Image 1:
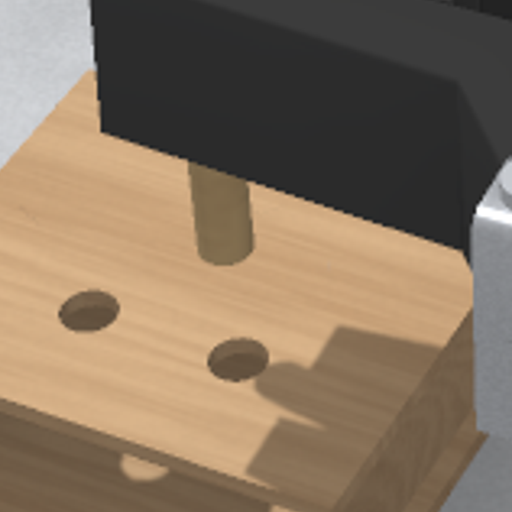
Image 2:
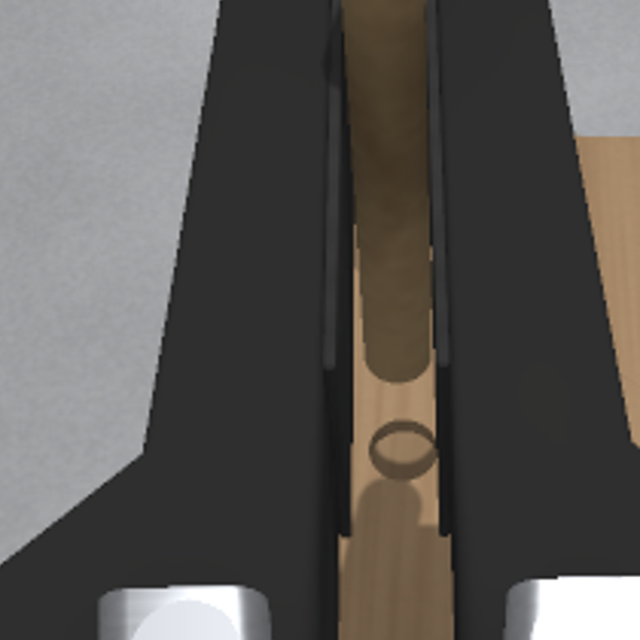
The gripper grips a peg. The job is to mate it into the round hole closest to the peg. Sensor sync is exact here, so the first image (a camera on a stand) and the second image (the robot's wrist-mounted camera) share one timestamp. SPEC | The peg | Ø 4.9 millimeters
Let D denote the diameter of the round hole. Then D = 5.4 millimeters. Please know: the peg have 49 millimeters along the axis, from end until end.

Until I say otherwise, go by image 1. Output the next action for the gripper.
It's lined up and straight, so slide it straight in.
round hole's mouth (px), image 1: (238, 359)
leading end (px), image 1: (226, 249)
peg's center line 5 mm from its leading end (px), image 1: (221, 204)
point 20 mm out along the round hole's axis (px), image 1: (219, 183)
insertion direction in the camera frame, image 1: [0.04, 0.87, 0.50]
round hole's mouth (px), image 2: (403, 449)
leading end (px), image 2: (398, 357)
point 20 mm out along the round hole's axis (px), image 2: (397, 298)
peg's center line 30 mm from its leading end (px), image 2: (386, 74)
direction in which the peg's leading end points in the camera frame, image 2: [0.02, 0.73, 0.69]
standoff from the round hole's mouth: 1.27 cm
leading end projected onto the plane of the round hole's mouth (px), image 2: (402, 449)
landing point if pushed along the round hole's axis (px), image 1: (237, 360)
